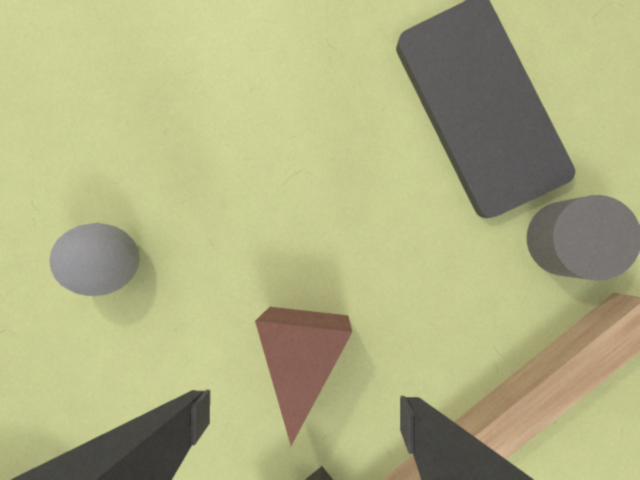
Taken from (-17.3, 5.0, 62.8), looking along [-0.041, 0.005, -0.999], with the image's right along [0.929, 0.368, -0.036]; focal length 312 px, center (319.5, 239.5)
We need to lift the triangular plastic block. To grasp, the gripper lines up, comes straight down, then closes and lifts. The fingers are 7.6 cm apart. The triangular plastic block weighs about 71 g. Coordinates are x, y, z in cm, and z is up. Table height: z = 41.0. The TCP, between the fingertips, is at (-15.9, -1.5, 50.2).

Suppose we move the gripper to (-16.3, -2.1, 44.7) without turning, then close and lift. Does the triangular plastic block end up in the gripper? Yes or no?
Yes

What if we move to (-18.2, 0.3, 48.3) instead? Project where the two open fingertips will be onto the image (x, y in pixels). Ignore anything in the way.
(193, 332) and (356, 336)

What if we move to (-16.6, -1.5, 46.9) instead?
(223, 368) and (372, 372)

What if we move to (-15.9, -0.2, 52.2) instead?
(200, 403) and (426, 411)

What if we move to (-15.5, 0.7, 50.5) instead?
(236, 362) and (430, 368)

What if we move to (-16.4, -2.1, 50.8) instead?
(186, 424) and (383, 431)

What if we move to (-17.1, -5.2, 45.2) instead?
(200, 415) and (335, 420)

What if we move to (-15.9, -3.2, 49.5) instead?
(201, 436) and (380, 443)

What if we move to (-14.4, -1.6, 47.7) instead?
(258, 394) and (417, 399)
